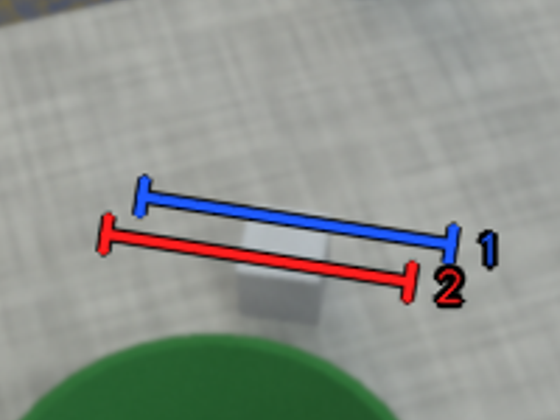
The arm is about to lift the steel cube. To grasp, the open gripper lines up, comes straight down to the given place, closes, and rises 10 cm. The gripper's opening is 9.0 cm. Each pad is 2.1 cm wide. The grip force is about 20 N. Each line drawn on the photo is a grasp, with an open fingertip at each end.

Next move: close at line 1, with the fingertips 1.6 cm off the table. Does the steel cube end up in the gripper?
Yes.
